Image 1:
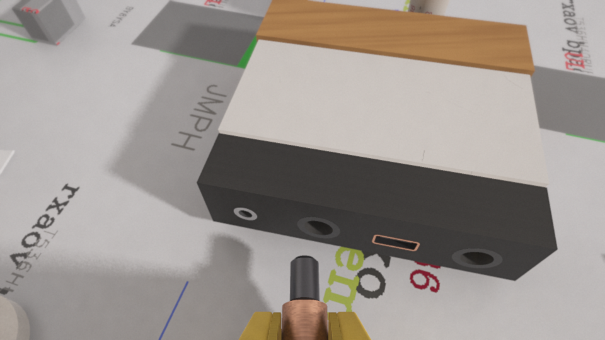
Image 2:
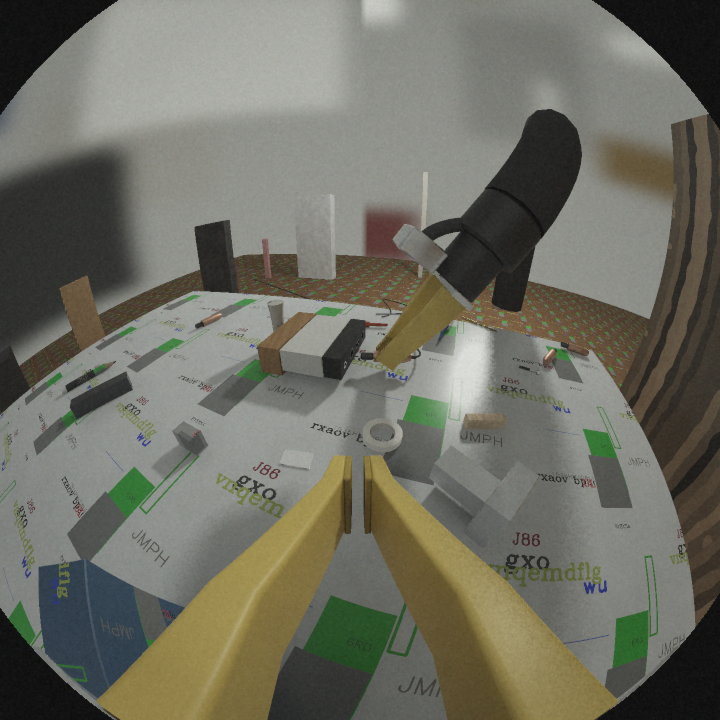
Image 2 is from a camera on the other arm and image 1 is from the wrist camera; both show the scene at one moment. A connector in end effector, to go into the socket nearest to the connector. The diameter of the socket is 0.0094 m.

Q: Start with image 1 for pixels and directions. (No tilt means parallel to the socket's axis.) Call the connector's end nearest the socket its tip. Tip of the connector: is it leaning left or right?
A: Left.

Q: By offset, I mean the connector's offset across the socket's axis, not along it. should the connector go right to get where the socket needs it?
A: yes
